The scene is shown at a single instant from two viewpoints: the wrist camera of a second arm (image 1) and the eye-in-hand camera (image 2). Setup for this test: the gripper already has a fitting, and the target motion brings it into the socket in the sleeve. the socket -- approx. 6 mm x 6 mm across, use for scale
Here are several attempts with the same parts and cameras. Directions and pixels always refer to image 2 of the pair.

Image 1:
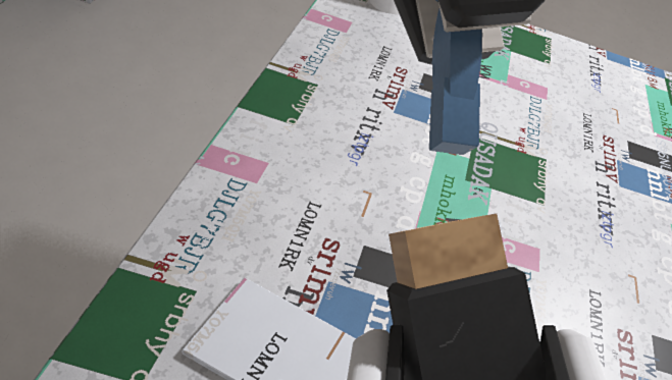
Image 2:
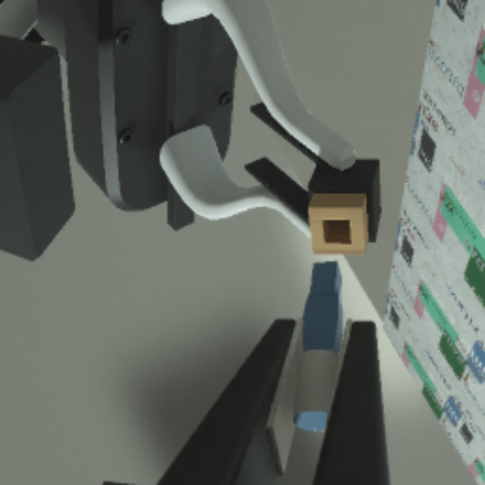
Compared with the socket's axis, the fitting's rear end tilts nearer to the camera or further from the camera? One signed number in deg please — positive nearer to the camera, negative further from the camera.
-13

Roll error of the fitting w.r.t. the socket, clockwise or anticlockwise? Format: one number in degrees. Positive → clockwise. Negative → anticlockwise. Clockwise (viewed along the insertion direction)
-6

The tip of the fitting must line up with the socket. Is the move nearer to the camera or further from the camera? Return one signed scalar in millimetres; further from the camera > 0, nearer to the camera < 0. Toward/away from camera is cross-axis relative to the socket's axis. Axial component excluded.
-4

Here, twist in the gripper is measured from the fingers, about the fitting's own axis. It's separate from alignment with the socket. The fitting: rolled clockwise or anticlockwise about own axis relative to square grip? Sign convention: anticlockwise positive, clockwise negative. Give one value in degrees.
5

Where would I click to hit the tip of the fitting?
(327, 269)

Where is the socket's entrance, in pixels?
(336, 231)

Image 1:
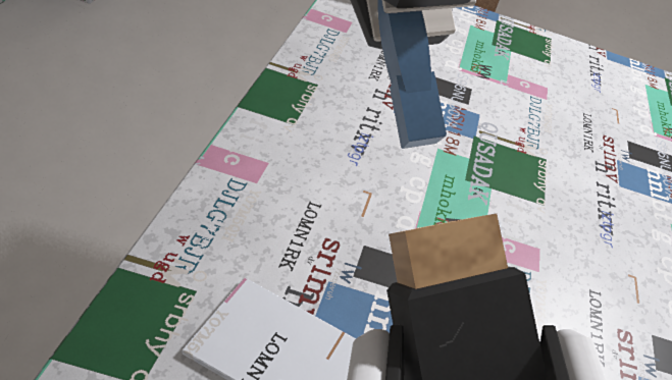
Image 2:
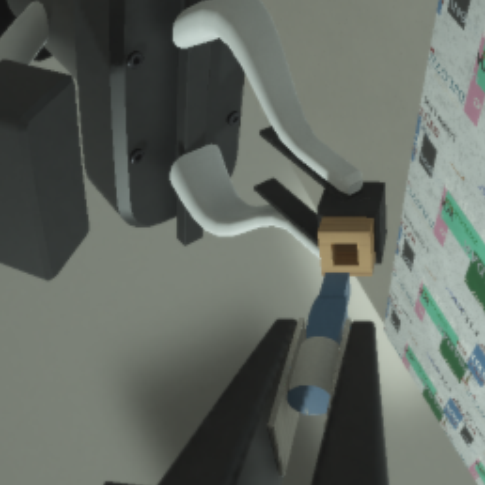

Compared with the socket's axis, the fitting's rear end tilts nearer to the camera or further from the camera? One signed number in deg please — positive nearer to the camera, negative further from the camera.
0

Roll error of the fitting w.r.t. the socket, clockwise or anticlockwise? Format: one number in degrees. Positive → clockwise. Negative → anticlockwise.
0

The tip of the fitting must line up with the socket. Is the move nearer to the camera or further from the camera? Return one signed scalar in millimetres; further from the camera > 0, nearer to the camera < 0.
0

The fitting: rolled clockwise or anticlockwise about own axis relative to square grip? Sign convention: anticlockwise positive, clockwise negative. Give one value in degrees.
0

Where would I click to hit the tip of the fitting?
(338, 282)

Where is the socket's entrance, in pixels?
(345, 254)

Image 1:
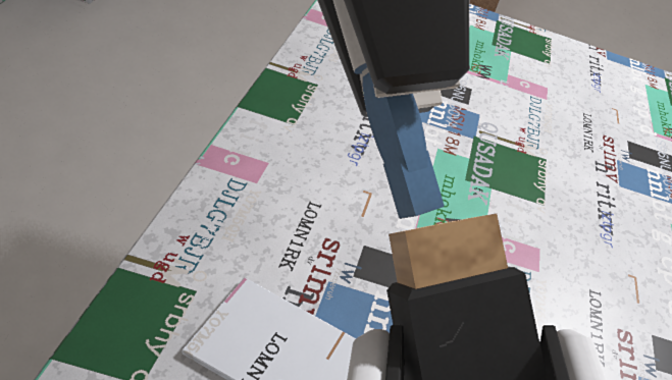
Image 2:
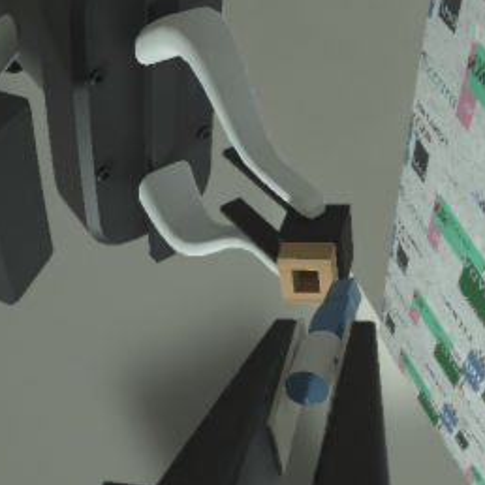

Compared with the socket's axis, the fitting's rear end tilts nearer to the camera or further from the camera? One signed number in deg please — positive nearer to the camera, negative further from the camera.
5

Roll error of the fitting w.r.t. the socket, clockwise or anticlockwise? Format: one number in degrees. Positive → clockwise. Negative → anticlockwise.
-17

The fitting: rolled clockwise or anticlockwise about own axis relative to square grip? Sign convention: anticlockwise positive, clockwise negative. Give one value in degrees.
17

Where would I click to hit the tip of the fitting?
(347, 288)

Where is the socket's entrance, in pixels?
(306, 281)
